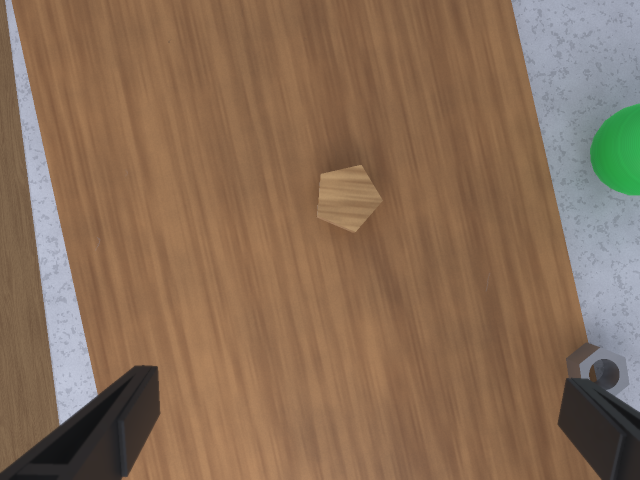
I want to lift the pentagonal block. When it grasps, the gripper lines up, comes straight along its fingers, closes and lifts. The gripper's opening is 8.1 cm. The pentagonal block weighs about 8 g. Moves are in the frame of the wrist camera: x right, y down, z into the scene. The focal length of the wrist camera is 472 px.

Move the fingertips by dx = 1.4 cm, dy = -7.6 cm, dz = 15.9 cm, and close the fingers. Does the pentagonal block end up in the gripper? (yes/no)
no
